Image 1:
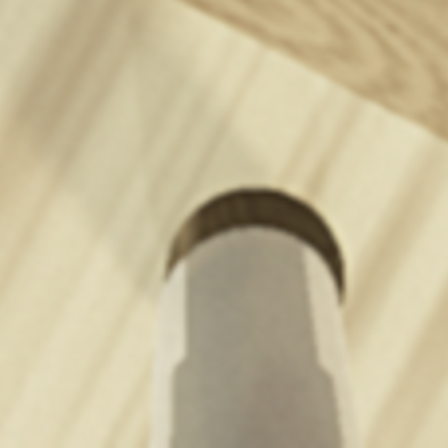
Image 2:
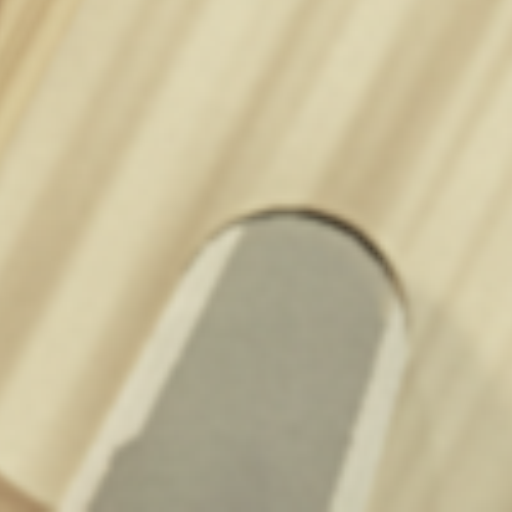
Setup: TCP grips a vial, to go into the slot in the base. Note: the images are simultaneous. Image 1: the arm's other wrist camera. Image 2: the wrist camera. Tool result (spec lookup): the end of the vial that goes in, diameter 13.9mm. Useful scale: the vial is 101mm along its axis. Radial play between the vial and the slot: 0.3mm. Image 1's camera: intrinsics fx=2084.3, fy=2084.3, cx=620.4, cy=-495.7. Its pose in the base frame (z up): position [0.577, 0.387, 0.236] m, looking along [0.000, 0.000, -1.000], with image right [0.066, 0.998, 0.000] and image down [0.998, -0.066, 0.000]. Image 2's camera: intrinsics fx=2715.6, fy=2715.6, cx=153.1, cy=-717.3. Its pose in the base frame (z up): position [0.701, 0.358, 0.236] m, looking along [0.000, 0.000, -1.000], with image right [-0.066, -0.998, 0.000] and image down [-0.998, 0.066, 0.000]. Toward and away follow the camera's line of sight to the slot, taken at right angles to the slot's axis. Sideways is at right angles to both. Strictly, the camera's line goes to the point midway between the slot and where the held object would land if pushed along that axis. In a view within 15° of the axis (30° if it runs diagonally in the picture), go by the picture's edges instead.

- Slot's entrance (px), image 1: (255, 277)
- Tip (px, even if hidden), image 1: (247, 313)
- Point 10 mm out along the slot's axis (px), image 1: (231, 326)
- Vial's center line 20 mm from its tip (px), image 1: (254, 426)
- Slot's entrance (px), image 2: (290, 325)
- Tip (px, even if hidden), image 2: (292, 326)
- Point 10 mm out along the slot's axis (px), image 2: (299, 392)
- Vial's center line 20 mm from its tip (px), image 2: (235, 467)
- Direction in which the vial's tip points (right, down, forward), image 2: [0.20, 0.01, 0.98]
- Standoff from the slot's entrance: 3.9 mm
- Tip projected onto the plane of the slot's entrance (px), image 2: (289, 302)
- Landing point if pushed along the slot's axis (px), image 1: (256, 294)
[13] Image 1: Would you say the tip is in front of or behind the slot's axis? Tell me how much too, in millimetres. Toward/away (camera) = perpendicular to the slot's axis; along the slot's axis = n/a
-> Behind, 1.2 mm
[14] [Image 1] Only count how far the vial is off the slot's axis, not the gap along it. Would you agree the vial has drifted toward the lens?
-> No
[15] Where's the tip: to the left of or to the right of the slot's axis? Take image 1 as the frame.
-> Right
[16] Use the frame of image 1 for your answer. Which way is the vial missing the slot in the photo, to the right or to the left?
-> It's missing it to the right.
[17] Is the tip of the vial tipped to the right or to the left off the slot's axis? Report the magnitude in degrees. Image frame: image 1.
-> Left, 10.6°
